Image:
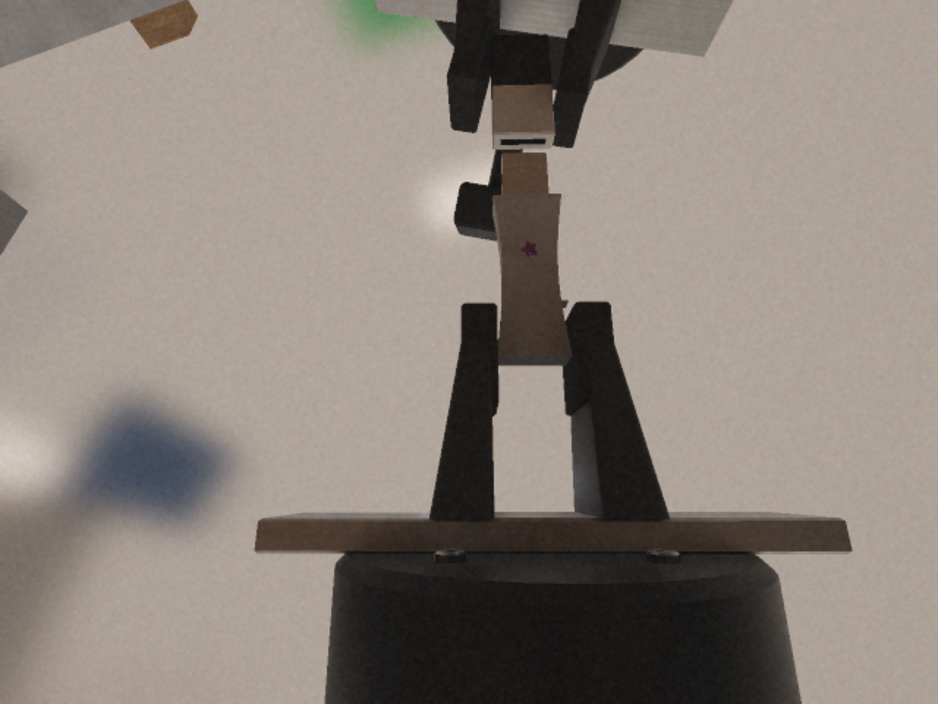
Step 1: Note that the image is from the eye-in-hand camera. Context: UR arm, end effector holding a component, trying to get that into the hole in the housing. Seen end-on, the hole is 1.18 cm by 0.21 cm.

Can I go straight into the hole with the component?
Yes. It's lined up and straight, so guide it straight in.
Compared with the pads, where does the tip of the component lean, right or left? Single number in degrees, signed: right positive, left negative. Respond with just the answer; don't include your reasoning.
0.0
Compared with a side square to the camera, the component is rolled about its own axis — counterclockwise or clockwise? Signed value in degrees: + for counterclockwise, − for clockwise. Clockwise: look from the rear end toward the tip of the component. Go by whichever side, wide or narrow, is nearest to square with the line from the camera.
-6.8
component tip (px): [523, 155]
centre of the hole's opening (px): [523, 141]
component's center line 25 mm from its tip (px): [527, 240]
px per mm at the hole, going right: 3.8
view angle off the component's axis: 50.8 degrees
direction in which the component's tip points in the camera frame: [0.00, -0.96, 0.29]
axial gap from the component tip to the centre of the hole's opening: 4 mm
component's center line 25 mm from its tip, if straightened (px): [527, 240]
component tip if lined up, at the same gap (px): [523, 155]
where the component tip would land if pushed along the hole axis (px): [523, 141]
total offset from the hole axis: 0 mm
